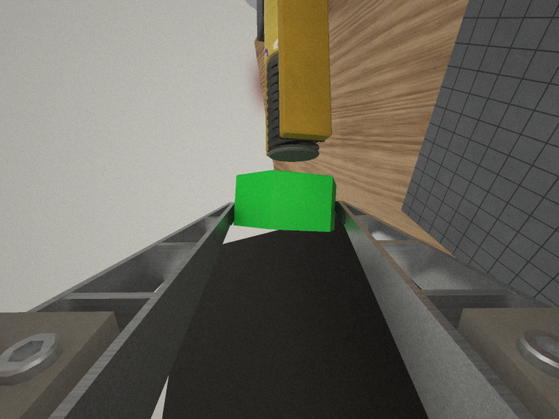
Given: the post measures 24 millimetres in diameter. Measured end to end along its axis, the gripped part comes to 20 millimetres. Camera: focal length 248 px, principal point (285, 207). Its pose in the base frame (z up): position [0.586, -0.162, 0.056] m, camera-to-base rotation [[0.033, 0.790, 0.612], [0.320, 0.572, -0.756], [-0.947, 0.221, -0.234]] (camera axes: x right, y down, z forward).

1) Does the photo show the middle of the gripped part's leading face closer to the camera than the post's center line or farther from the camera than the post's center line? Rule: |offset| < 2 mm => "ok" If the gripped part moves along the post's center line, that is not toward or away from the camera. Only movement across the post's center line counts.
Closer

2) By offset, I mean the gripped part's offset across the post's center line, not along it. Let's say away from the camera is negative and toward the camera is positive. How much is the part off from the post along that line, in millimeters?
+6 mm

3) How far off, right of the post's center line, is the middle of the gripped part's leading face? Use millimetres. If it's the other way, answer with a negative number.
-2

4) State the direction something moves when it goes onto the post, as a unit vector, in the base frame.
[-0.77, -0.60, -0.22]

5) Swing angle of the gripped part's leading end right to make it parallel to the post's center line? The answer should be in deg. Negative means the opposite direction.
-4

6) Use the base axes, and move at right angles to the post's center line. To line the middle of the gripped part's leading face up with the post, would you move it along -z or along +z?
-z

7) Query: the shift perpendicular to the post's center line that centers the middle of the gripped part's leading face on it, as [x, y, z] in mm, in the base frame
[3.7, -3.5, -3.4]

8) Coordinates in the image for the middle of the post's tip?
(293, 156)

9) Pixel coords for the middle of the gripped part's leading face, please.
(289, 179)

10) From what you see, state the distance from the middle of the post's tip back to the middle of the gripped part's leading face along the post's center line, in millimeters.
11

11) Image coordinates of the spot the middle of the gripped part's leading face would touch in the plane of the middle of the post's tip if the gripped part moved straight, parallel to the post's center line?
(288, 153)
